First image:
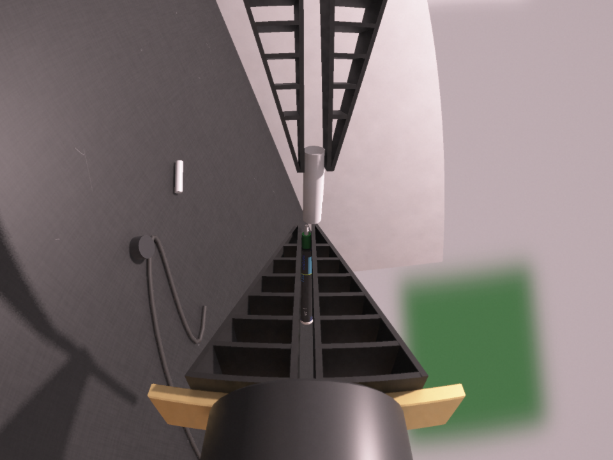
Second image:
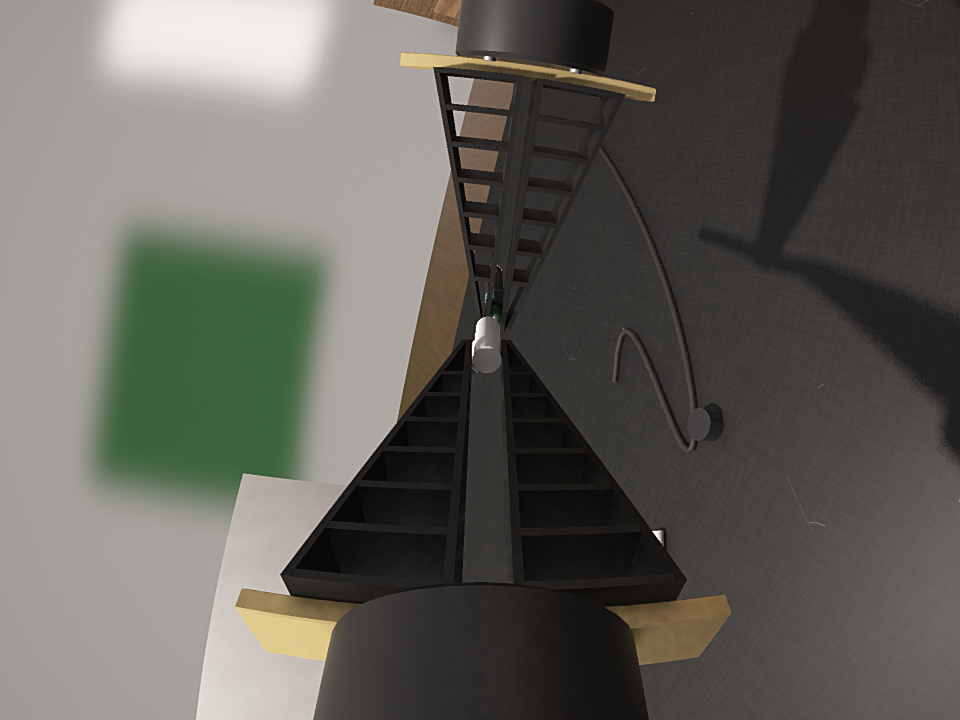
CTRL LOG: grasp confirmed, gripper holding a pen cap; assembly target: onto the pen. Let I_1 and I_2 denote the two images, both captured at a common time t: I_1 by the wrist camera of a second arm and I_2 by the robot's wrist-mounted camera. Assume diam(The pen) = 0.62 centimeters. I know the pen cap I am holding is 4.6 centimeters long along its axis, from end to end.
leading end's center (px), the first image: x=311, y=218
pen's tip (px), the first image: x=306, y=225
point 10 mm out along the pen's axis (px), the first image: x=306, y=211
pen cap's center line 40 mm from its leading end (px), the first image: x=313, y=159
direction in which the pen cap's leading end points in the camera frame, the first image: [-0.02, 0.76, 0.65]
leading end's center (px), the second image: x=488, y=327
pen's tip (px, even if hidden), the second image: x=495, y=322
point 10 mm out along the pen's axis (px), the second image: x=495, y=330
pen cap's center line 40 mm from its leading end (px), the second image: x=487, y=355
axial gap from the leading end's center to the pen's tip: 3.5 mm
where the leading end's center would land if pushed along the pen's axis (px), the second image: x=488, y=324
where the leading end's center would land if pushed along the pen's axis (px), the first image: x=311, y=223
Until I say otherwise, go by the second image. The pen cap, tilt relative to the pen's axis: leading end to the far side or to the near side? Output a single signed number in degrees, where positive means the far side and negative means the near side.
6
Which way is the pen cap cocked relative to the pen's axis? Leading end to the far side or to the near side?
far side
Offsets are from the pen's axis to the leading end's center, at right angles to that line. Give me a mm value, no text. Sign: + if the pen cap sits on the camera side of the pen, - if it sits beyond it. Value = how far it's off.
-1.4
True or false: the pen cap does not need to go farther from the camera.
True
